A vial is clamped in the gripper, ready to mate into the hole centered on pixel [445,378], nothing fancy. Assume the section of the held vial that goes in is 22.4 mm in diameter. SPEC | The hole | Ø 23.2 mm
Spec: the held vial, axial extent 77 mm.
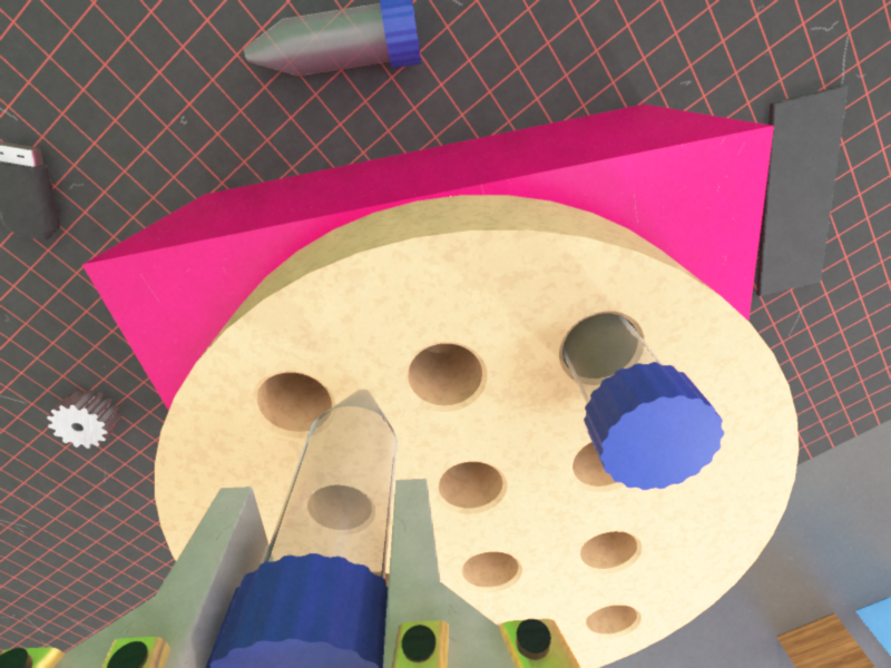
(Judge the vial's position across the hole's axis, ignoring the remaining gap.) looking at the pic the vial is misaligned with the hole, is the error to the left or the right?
to the left
